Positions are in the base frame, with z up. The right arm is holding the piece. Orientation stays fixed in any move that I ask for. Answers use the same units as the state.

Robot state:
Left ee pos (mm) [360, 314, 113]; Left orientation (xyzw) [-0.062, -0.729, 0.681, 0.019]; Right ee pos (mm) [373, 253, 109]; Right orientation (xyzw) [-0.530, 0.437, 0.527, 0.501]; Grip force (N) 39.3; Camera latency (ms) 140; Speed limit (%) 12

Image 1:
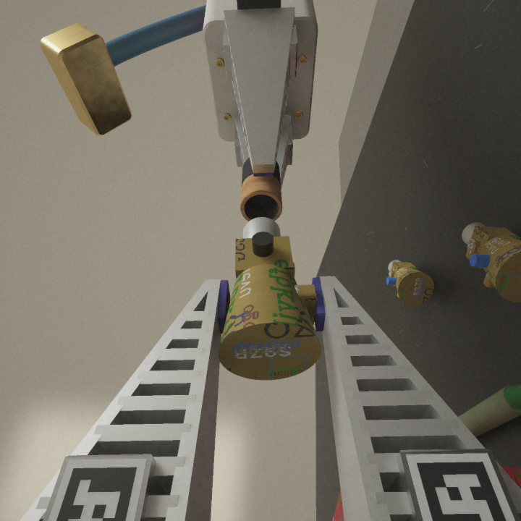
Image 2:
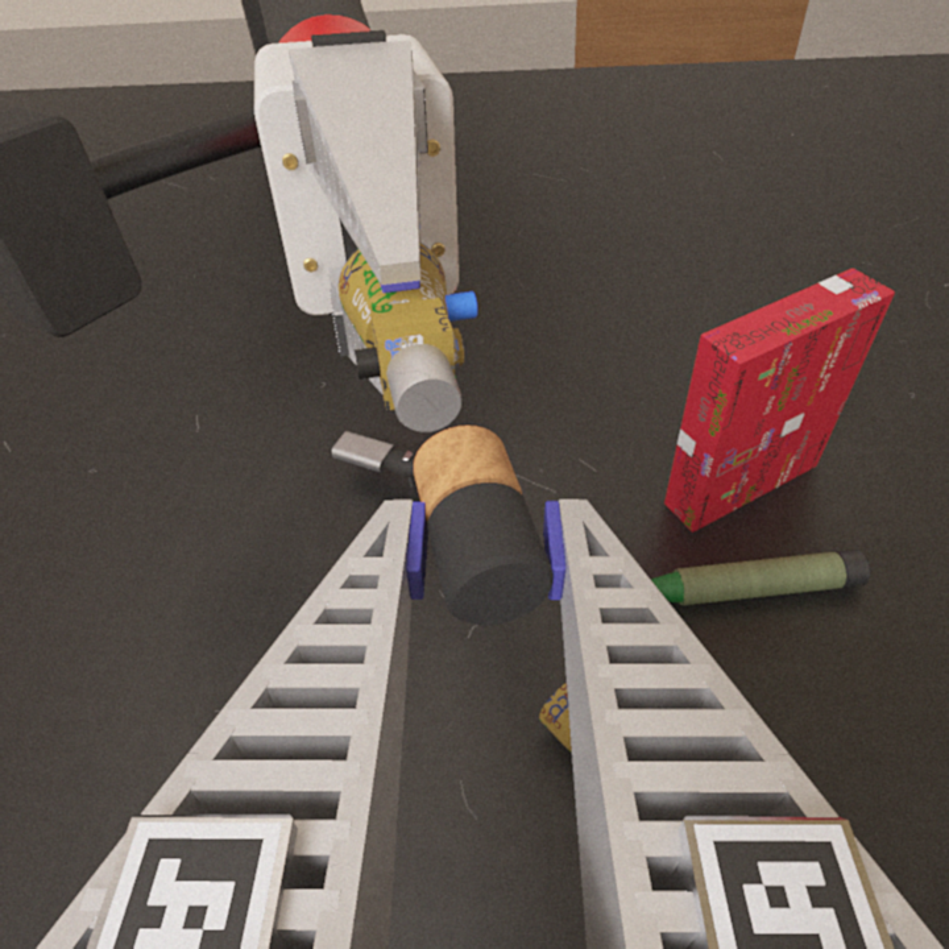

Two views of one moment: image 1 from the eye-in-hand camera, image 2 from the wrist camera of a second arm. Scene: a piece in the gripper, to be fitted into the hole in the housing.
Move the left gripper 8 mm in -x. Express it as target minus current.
[-8, 0, 0]
